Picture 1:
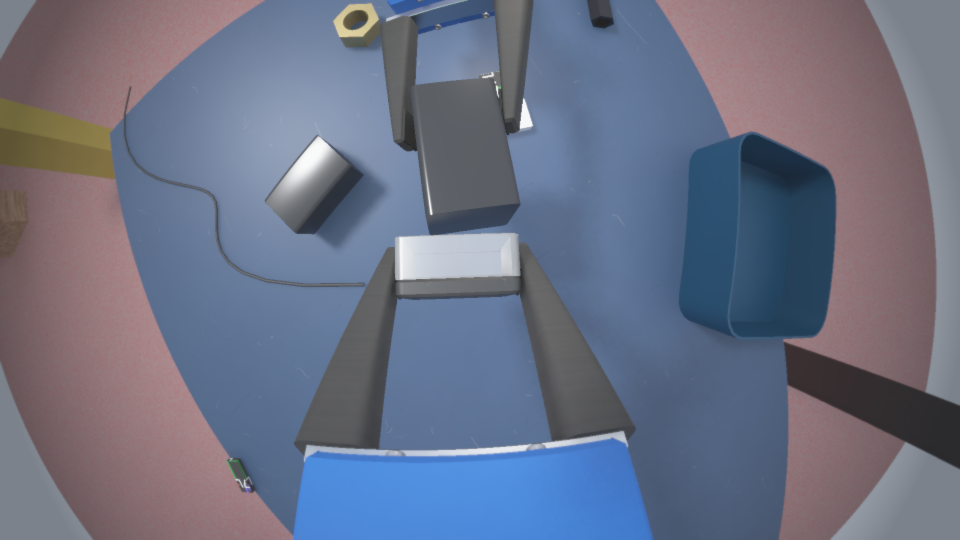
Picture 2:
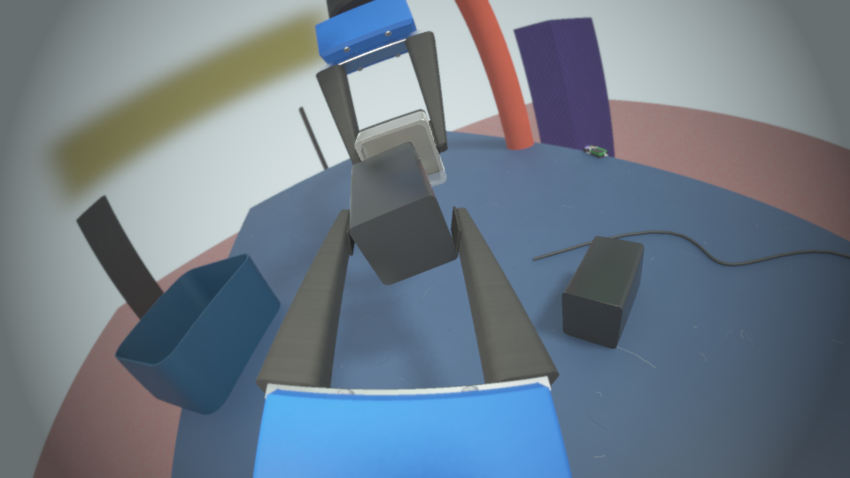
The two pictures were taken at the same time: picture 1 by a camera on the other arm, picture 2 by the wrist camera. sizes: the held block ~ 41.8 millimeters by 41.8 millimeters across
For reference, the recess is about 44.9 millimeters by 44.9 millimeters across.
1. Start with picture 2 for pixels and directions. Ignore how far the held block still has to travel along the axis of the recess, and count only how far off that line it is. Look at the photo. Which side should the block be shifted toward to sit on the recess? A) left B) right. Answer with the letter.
B

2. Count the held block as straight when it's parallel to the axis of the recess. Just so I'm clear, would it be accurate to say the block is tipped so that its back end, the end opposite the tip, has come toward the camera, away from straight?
Yes

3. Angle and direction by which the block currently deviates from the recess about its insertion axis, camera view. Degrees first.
1.9° counterclockwise

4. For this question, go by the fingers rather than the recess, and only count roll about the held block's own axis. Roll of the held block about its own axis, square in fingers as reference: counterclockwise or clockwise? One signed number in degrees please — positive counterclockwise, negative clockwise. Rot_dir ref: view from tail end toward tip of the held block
+21.5

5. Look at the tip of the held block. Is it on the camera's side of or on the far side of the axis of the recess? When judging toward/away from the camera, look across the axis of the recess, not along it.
far side

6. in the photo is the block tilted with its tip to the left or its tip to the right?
left

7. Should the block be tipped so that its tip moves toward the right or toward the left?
Its tip should move toward the right.
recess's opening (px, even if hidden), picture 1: (456, 245)
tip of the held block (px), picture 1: (471, 220)
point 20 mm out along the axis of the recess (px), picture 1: (455, 203)
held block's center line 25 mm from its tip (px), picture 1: (463, 172)
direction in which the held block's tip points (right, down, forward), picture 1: [0.16, 0.98, -0.10]
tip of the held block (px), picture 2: (393, 179)
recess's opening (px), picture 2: (401, 162)
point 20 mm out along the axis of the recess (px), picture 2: (401, 177)
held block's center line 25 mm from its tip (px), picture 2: (397, 199)
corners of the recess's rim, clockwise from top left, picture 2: (357, 145), (423, 122), (443, 180), (383, 199)
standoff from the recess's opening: 12.3 mm
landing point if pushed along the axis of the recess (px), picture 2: (393, 171)
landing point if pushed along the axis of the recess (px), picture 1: (472, 246)
